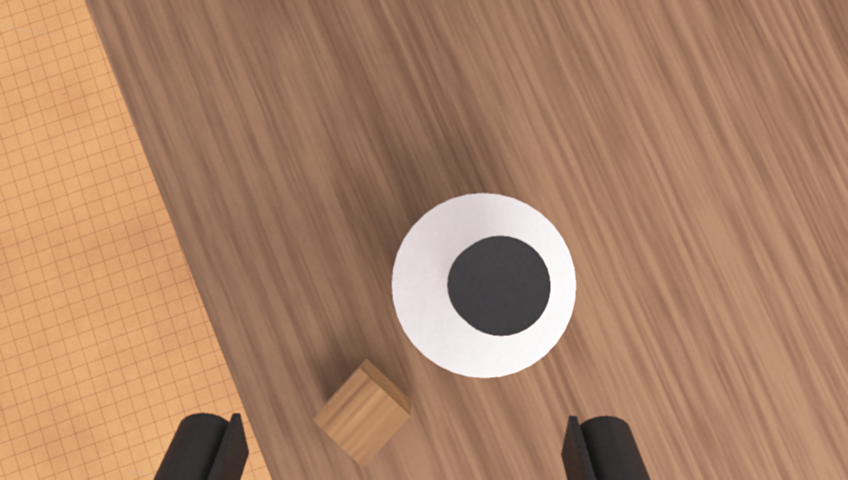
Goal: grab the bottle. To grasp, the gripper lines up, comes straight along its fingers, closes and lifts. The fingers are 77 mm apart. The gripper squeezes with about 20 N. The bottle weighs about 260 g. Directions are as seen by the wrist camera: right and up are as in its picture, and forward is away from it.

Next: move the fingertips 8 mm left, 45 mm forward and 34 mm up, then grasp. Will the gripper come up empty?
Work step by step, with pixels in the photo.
Open fingertips: (265, 277) and (504, 279)
Their height above the table: 115 mm
Way in: a finger hits the bottle at (519, 332).
Answer: Yes

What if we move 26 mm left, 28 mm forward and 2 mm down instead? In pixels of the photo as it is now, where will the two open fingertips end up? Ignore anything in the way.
(187, 406) and (452, 408)

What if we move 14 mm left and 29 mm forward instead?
(231, 397) and (492, 399)

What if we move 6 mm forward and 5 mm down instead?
(253, 443) and (557, 445)

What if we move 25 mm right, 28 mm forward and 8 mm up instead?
(362, 372) and (626, 374)

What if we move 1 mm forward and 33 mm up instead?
(248, 296) and (565, 298)

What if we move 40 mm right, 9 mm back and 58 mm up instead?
(409, 189) and (749, 192)

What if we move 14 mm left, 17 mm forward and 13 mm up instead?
(213, 363) and (497, 365)
